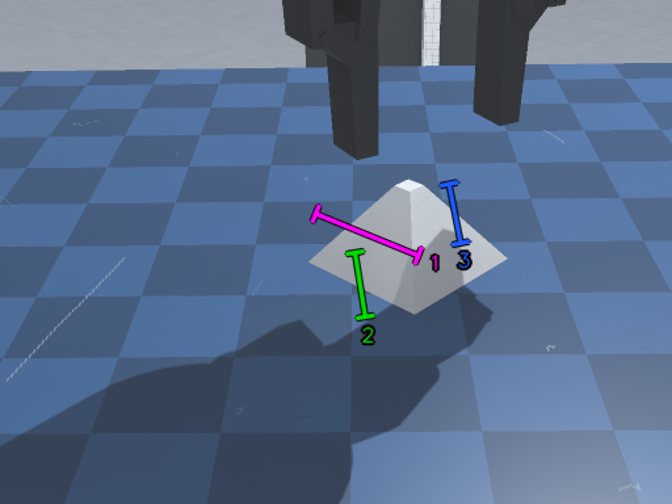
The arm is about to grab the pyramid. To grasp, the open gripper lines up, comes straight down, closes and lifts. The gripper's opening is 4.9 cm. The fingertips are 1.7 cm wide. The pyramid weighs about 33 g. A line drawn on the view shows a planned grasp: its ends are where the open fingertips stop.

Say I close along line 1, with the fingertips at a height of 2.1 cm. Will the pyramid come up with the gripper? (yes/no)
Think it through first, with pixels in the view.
Open fingertips: (315, 213) and (418, 255)
Way in: clear.
Between the pads: nothing. They close 0.4 cm to the side of it.
Answer: no
